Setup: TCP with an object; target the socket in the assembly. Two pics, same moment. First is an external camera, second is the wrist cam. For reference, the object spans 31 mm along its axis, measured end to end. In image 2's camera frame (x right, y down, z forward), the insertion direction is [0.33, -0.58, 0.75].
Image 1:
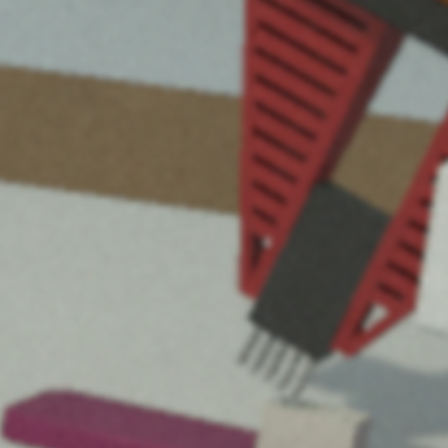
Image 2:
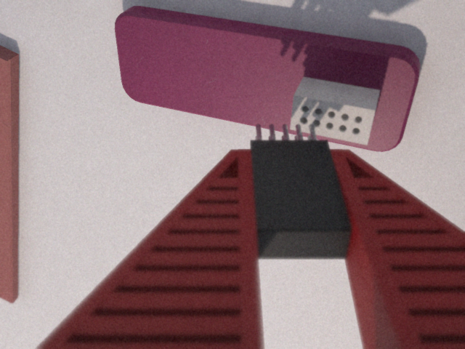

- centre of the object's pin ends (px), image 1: (267, 380)
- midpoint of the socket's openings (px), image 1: (318, 409)
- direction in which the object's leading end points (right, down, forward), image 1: [-0.37, 0.78, 0.51]
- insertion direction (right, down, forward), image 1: [-0.08, 0.91, 0.40]
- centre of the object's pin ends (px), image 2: (284, 131)
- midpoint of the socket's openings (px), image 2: (330, 120)
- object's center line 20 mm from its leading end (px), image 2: (294, 197)
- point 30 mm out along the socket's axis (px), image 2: (292, 221)
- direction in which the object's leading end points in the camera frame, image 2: [0.00, -0.60, 0.80]
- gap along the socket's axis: 3.5 mm
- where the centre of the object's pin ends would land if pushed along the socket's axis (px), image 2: (288, 122)
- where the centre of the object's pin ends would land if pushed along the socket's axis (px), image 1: (264, 401)

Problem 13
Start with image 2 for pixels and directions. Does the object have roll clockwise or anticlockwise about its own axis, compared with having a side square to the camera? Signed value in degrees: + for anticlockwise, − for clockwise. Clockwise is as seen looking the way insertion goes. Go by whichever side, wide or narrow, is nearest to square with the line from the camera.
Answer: -11.1

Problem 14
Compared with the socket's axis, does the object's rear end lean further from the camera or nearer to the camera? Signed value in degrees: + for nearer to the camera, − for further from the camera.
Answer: +6.0

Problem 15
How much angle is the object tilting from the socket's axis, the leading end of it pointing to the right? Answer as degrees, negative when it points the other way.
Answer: -18.6

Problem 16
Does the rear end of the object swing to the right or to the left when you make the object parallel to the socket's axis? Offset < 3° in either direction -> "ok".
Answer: left

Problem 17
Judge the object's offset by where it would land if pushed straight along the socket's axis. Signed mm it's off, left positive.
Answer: 7.2 mm

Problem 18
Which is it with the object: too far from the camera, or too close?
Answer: Too far from the camera, 4.3 mm.

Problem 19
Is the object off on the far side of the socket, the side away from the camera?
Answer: Yes

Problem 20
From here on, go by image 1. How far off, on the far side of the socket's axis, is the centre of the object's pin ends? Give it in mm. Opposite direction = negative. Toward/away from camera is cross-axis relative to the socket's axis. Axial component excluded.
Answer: +0.5
